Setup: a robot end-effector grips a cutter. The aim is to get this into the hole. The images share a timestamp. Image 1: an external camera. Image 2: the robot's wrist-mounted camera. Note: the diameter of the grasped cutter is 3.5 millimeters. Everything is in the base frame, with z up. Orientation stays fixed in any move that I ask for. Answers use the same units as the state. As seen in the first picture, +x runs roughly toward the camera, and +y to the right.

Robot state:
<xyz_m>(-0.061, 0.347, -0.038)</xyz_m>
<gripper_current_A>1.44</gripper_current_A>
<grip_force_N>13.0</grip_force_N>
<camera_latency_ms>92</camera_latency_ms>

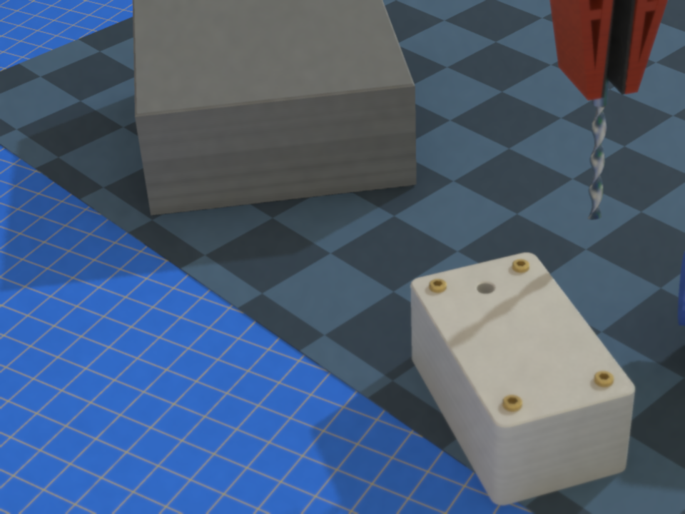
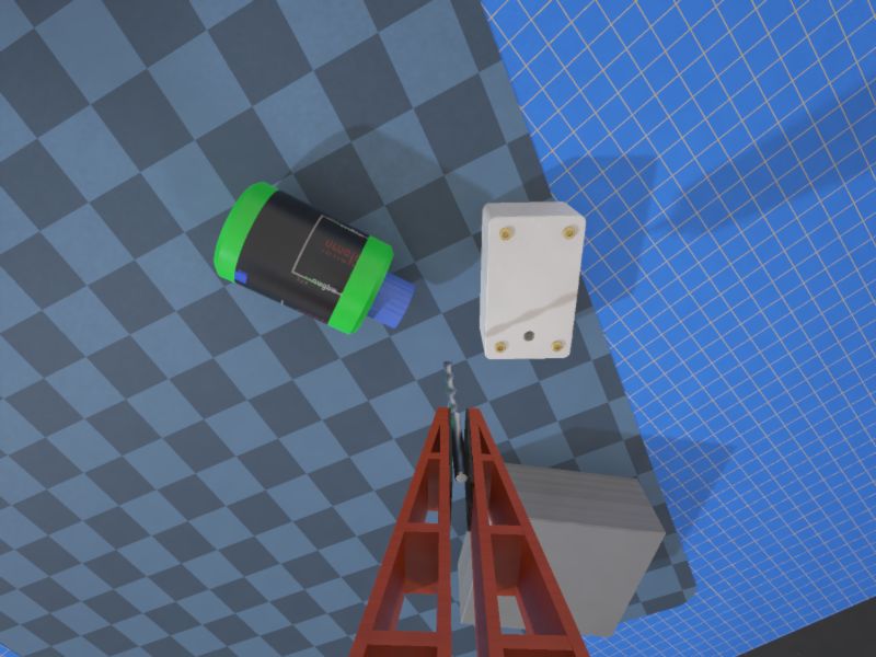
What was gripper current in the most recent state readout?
1.44 A
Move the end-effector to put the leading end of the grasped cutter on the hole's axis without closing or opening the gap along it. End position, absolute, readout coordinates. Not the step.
(-0.046, 0.320, -0.038)
